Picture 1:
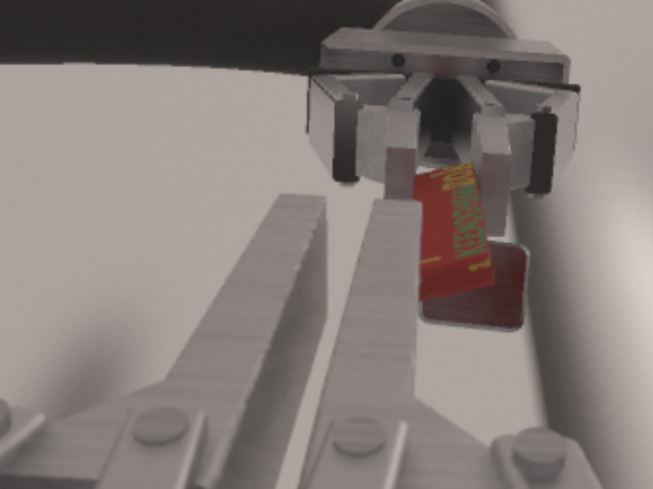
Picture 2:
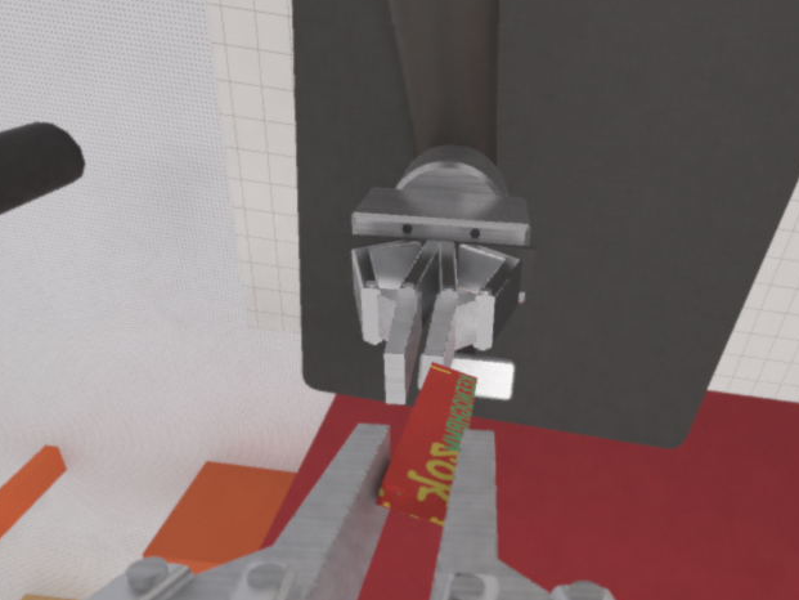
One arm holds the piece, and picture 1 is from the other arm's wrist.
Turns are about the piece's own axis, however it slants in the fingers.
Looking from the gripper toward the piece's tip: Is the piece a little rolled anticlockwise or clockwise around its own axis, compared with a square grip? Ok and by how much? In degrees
17° clockwise
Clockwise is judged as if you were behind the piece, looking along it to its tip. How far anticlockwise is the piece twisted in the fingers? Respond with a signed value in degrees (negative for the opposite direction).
-17
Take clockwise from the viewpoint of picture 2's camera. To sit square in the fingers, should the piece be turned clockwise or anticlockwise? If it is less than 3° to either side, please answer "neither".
Anticlockwise
